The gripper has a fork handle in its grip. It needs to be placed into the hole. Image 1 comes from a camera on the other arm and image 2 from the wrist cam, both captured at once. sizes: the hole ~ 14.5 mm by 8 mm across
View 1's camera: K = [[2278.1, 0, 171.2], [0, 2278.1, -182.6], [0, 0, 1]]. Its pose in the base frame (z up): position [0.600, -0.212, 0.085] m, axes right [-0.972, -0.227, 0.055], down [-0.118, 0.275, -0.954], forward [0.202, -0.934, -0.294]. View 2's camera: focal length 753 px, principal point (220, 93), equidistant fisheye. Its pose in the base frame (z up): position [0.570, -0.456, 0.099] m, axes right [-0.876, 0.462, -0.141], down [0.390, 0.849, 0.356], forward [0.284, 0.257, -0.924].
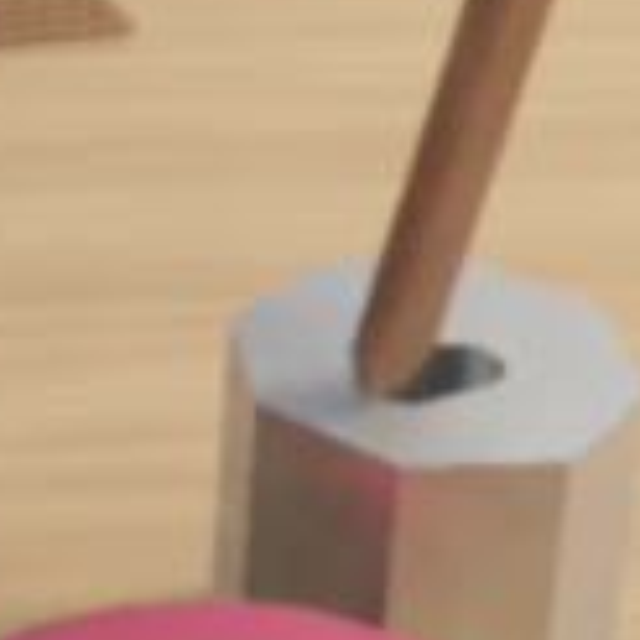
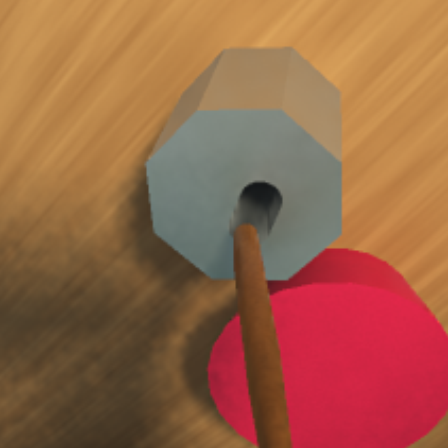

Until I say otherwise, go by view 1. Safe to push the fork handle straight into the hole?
Not yet. Swing the fork handle's back end 11 degrees to the left, pivoting on its leading end. Twist it 18 degrees clockwise, as seen from its back end. Shift the fork handle 4.6 mm to the right and 3.6 mm further from the camera. Then push it straight in.
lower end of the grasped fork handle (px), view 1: (381, 381)
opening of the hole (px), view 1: (434, 372)
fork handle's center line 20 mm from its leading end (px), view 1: (444, 192)
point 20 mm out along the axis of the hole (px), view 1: (454, 174)
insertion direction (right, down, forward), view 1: [-0.06, 0.95, 0.29]
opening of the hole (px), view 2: (255, 214)
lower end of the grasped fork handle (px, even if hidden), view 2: (243, 239)
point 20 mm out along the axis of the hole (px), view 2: (242, 274)
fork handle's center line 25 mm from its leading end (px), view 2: (254, 310)
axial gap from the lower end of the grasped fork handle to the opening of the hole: 0.5 mm
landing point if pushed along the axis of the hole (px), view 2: (244, 238)
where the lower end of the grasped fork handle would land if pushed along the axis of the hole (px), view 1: (381, 386)
